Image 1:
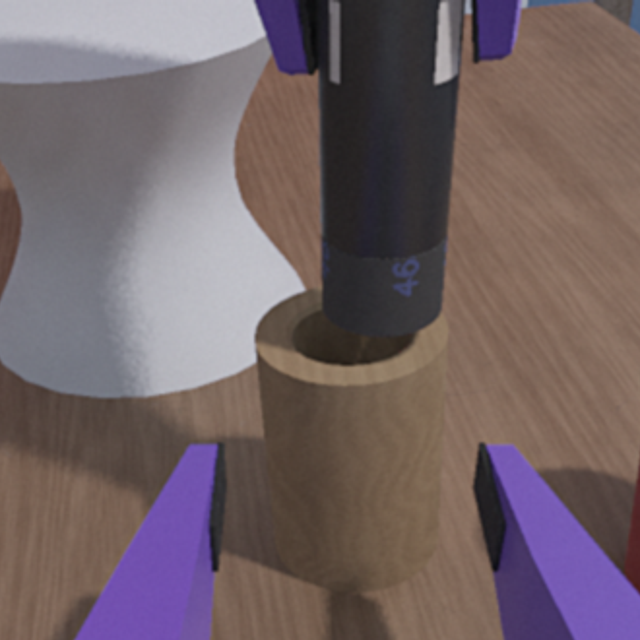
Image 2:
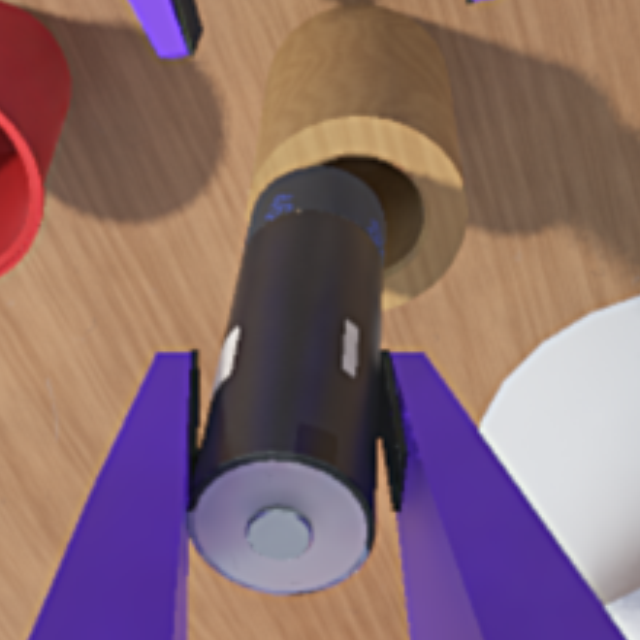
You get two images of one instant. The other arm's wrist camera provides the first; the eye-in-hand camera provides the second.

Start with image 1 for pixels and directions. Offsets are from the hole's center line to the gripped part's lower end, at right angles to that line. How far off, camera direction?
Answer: 3.3 mm too close to the camera.
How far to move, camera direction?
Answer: 3.3 mm away from the camera.
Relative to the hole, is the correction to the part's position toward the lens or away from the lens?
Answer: Away from the lens
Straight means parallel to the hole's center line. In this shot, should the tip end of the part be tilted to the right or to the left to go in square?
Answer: It should be tilted to the right.
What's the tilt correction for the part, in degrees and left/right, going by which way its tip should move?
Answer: 2° right
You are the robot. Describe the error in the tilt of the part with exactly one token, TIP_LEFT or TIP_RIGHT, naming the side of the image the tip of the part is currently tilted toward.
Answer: TIP_LEFT
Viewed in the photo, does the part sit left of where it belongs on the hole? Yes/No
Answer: No
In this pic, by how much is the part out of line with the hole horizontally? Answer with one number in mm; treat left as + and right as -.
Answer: -5.6 mm
